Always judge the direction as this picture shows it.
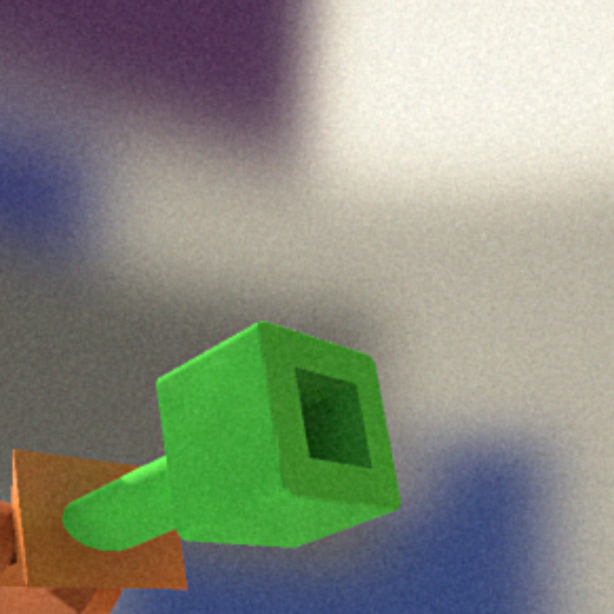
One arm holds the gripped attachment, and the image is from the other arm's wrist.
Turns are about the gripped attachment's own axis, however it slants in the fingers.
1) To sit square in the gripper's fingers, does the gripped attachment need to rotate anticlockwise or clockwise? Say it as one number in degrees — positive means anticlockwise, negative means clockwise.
-15
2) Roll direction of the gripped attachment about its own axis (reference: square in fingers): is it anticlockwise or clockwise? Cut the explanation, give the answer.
Anticlockwise
